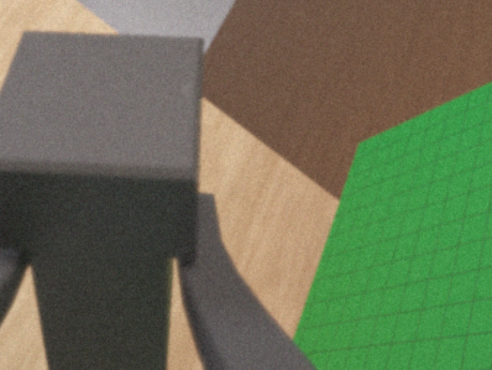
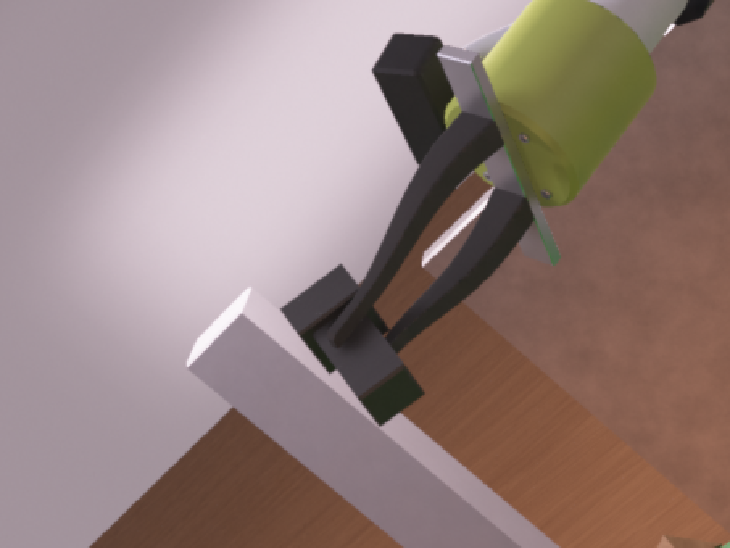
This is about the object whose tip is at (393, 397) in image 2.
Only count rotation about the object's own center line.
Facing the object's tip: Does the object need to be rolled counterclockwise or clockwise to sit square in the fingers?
clockwise

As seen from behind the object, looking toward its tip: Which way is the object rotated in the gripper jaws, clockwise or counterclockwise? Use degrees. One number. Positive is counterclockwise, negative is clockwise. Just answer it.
-4

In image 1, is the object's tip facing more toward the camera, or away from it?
away
